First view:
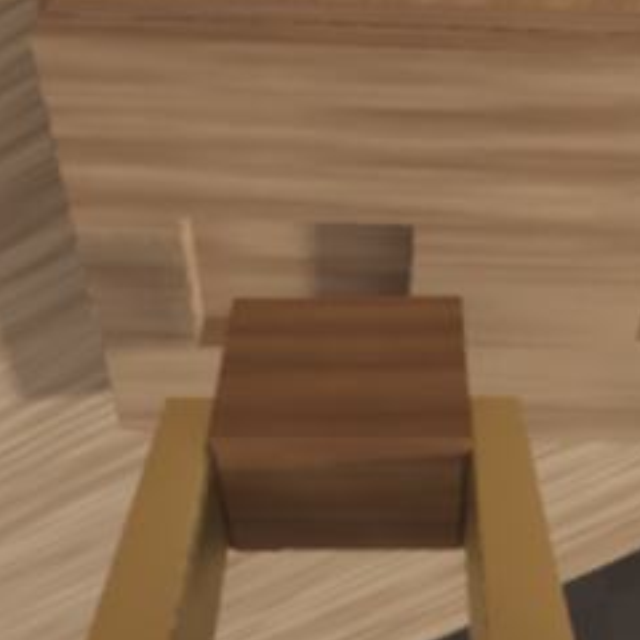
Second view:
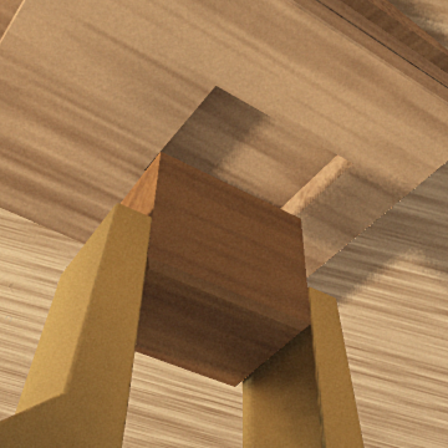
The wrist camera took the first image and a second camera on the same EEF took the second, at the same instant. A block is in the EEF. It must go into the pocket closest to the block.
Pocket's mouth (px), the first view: (299, 289)
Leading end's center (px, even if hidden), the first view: (350, 349)
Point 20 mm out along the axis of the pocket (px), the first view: (286, 397)
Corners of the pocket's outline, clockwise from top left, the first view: (178, 218), (414, 225), (407, 351), (197, 346)
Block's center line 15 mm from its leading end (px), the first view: (345, 444)
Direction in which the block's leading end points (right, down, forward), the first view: [0.00, -0.65, 0.76]
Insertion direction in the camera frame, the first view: [0.00, -0.65, 0.76]
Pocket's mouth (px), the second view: (248, 166)
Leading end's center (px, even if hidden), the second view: (202, 217)
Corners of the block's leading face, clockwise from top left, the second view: (163, 154), (292, 215), (234, 272), (111, 220)
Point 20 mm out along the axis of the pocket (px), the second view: (250, 248)
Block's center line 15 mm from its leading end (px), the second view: (198, 288)
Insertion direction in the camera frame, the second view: [-0.01, -0.65, 0.76]
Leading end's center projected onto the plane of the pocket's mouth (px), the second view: (204, 160)
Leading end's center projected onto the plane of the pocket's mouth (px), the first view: (355, 272)
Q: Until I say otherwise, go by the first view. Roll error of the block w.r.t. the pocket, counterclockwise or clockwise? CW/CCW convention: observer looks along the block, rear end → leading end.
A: Counterclockwise
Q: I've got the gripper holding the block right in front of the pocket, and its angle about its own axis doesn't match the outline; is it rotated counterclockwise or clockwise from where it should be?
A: It's rotated 2° counterclockwise from where it should be.
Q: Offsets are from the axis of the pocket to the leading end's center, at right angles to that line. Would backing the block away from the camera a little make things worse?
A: No
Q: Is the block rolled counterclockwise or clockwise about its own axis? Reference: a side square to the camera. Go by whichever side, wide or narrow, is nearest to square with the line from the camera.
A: Counterclockwise
